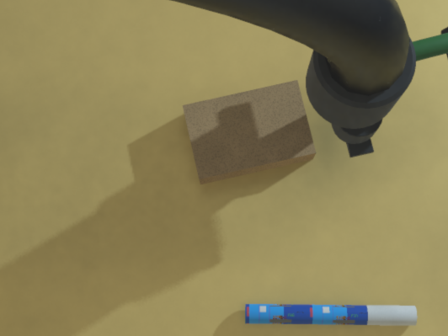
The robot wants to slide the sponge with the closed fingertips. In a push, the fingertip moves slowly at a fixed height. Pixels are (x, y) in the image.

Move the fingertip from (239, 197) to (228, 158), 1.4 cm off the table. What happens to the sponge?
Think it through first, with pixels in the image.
In the image, it goes mostly up.
The center of mass is at (248, 132).
The push's line passes left of the center of mass.
Pushing up, left of the center of mass, turns it clockwise.
Answer: It slides, and turns clockwise by about 15° (seen from above).
